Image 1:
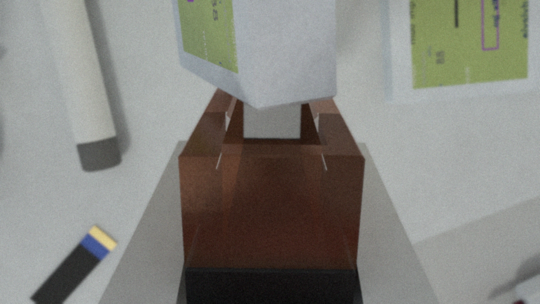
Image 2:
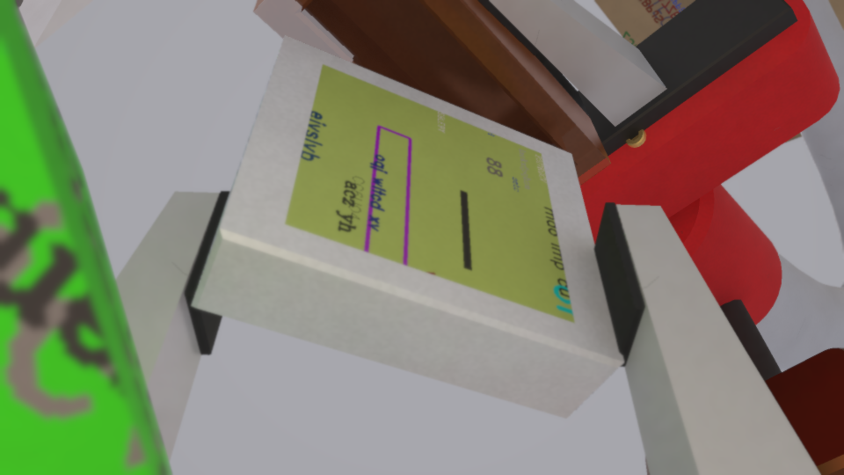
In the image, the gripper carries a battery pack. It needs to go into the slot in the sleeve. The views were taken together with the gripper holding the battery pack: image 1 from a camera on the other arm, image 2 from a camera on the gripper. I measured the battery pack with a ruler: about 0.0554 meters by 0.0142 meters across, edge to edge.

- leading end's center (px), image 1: [241, 80]
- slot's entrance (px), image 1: [272, 100]
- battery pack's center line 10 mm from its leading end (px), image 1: [236, 31]
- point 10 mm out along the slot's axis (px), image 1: [272, 53]
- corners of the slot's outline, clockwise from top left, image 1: [243, 76], [301, 77], [322, 143], [221, 142]
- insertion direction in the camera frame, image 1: [-0.01, 0.94, 0.33]
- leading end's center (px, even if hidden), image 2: [419, 127]
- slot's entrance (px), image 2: [447, 95]
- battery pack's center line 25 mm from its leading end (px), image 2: [417, 214]
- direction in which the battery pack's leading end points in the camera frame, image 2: [0.01, -0.66, 0.75]
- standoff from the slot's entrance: 4.2 mm
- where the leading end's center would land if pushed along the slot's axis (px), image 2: [418, 115]
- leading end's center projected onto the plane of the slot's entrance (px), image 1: [241, 100]
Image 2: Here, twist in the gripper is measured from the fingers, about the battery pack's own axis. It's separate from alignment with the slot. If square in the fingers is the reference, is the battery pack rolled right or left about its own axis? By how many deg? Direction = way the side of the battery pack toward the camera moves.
23 degrees right
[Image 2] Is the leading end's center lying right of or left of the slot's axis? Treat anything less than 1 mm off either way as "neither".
left
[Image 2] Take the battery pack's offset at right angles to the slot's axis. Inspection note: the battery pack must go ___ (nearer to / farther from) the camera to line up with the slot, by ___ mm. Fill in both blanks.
Nearer to, 3.4 mm
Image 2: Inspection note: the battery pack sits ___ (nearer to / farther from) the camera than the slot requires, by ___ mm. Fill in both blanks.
Farther from, 3.4 mm
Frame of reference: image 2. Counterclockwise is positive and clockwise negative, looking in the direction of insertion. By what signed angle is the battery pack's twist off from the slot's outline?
+23°
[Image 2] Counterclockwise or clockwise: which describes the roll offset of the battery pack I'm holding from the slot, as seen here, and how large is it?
Counterclockwise, 23°.
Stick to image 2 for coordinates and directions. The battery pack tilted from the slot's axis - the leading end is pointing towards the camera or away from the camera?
towards
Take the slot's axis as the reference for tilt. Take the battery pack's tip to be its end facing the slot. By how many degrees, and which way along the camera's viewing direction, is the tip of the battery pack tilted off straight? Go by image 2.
2° toward the camera
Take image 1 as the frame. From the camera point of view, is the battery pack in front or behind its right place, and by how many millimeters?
Behind, 0.7 mm
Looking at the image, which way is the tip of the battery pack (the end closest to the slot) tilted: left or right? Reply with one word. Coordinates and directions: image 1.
right
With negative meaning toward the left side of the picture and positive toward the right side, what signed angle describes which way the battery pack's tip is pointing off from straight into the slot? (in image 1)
+4°
